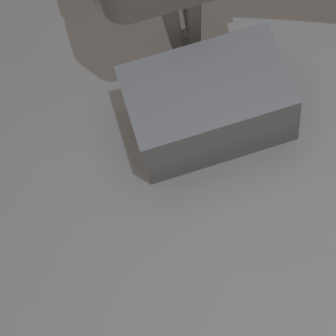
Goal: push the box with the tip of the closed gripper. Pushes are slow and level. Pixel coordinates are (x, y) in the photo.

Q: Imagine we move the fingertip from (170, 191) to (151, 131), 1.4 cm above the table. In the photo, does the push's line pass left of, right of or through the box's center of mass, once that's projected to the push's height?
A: Left of it

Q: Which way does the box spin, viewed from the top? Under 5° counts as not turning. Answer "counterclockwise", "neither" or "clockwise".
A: clockwise
